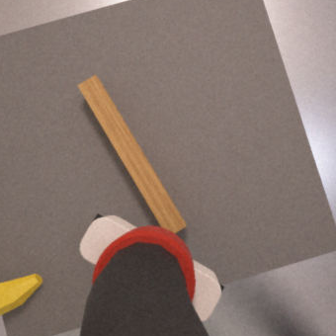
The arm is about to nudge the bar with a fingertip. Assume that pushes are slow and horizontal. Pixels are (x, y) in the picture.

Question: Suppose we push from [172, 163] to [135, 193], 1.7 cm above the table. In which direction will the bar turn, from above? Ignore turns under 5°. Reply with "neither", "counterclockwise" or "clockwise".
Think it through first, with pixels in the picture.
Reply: In the picture, it goes mostly left.
The center of mass is at [133, 156].
The push's line passes below the center of mass.
Pushing left, below the center of mass, turns it clockwise.
Answer: clockwise
